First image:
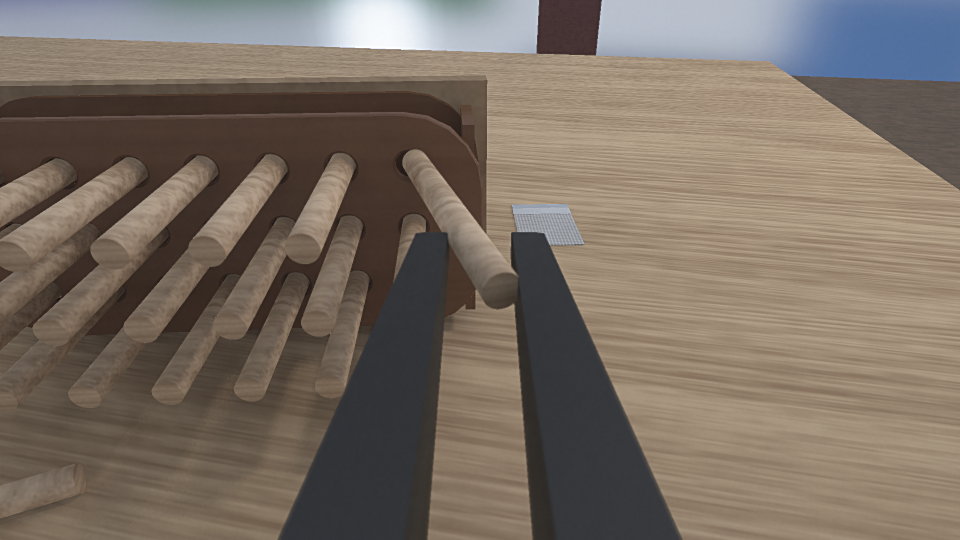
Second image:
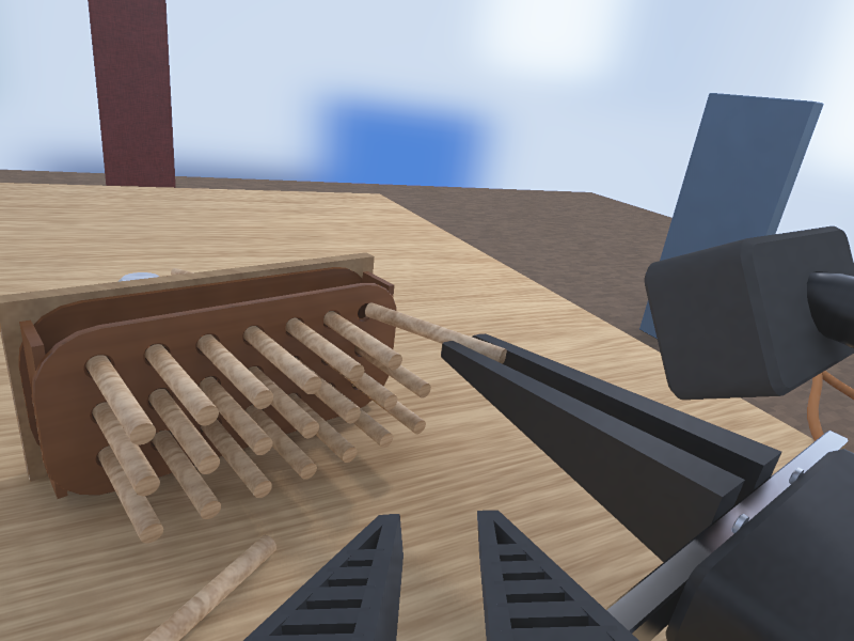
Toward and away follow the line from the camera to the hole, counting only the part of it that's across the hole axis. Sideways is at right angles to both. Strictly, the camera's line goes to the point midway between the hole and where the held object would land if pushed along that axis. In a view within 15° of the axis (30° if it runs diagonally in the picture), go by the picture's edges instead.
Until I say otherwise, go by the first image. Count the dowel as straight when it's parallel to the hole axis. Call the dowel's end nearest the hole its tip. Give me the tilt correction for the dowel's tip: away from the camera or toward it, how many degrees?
Toward the camera, 4.8°
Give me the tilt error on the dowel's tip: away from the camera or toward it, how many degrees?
Away from the camera, 4.8°
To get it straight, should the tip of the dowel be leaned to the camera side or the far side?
Lean it 4.8° to the camera side.
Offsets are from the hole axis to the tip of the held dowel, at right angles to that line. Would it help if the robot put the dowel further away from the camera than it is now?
Yes
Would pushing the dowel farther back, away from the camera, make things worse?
No
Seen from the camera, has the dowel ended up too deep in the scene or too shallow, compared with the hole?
Too shallow
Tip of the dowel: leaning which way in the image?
Left
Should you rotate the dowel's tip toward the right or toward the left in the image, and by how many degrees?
Toward the right, 13.7°
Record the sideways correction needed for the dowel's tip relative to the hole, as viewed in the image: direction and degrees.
Right, 13.7°
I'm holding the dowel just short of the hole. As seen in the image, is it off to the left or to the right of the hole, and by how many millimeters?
To the right, 1.2 mm
